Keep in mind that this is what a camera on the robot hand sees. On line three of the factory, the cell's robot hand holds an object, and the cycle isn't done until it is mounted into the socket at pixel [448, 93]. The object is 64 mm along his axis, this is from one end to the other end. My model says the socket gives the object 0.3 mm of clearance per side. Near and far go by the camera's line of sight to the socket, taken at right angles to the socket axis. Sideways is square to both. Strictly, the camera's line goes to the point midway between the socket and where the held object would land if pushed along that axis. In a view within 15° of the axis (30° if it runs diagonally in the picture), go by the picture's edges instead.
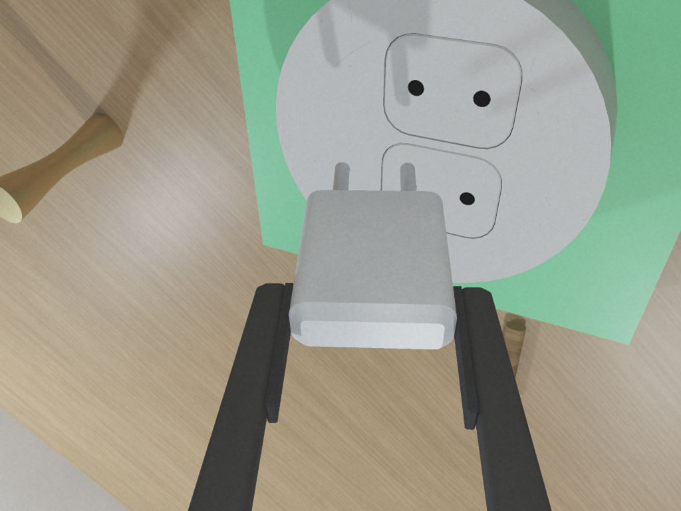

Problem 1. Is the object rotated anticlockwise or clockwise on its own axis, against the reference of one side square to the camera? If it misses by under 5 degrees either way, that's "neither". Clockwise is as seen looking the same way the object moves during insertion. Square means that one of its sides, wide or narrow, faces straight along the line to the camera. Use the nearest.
neither
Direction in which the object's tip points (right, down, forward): [0.05, -0.67, 0.74]

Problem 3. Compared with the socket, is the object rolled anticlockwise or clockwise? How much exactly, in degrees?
0 degrees
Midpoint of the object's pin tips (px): (374, 167)

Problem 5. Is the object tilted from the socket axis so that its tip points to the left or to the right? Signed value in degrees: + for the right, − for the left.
-18

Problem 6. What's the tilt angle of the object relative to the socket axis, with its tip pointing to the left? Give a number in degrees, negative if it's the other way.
18
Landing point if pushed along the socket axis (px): (392, 142)

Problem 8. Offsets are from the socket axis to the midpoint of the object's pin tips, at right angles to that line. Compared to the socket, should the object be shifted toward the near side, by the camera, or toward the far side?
Toward the near side, 24 mm.

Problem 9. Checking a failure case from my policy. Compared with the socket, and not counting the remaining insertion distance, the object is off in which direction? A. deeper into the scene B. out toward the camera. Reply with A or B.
A
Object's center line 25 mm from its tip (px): (373, 220)
